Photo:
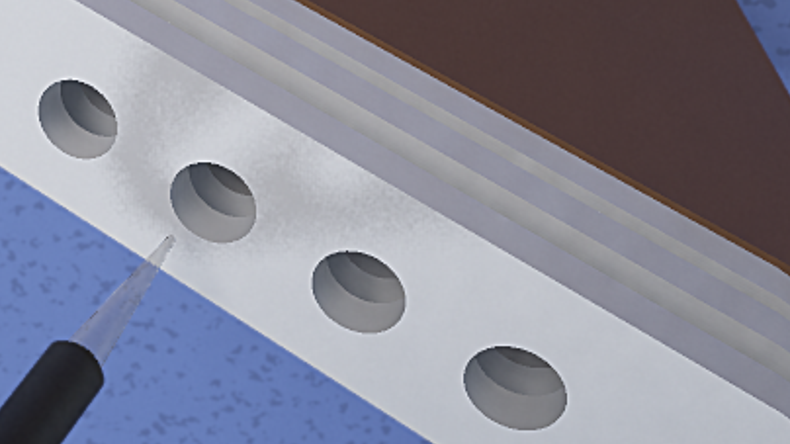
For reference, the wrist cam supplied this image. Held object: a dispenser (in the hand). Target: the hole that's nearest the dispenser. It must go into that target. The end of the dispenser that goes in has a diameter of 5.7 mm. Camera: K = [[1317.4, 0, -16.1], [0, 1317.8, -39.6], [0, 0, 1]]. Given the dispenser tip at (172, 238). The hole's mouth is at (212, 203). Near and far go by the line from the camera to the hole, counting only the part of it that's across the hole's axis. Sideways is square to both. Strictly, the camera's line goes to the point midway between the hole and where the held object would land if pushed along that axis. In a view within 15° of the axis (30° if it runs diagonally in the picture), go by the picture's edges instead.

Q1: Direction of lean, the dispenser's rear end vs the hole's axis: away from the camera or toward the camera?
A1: away

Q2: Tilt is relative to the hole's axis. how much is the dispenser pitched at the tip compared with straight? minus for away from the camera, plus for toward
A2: +10°

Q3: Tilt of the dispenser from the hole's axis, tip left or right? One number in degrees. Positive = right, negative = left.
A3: 1

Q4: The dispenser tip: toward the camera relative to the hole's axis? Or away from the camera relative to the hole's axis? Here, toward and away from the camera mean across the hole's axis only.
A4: away

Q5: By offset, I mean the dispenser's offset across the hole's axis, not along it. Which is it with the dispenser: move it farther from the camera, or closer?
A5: Move it closer to the camera, 5 mm.

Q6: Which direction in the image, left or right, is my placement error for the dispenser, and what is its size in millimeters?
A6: Left, 2 mm

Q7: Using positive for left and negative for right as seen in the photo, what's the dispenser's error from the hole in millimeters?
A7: +2 mm

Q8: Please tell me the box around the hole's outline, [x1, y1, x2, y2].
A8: [170, 162, 256, 243]

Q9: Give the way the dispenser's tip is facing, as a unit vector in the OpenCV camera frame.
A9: [0.55, -0.45, 0.71]

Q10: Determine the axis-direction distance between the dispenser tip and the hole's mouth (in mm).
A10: 6 mm

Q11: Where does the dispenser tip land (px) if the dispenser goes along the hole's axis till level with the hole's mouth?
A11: (186, 218)
